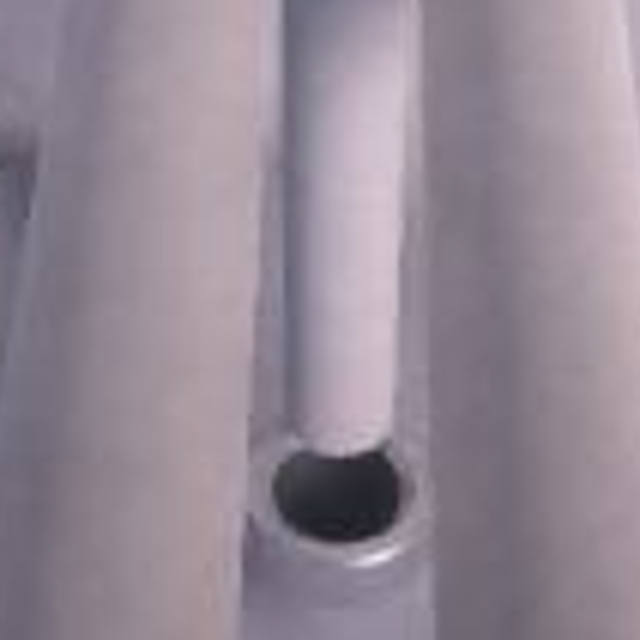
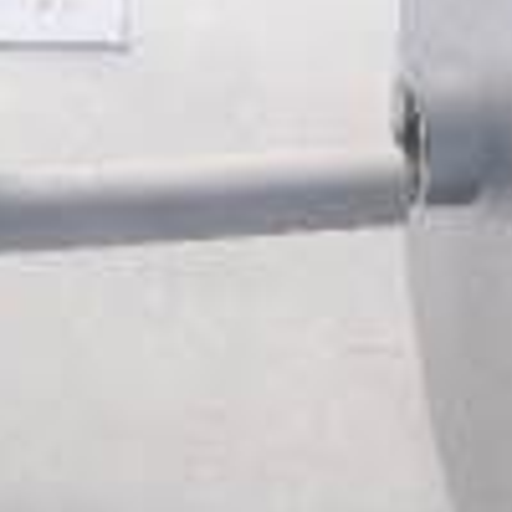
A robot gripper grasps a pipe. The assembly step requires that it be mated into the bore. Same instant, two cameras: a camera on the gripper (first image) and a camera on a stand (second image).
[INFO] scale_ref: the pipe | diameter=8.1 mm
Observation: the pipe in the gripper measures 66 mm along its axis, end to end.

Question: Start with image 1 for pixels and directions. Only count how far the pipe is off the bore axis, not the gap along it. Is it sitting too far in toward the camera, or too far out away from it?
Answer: Too far out away from it
